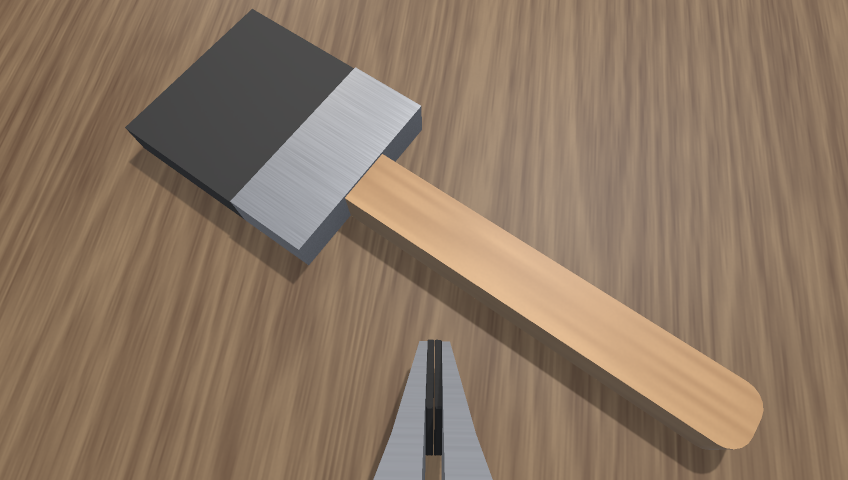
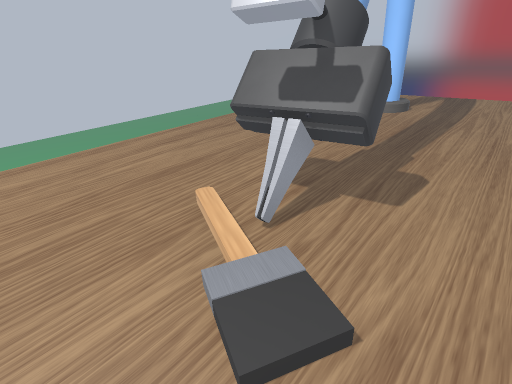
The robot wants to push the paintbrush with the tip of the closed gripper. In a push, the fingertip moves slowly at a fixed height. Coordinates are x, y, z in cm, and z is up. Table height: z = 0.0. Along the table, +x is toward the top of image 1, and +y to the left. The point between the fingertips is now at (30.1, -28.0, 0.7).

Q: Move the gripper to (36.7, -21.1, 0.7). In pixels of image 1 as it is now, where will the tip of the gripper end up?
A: (213, 148)

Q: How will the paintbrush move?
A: It slides, and turns clockwise by about 25° (seen from above).
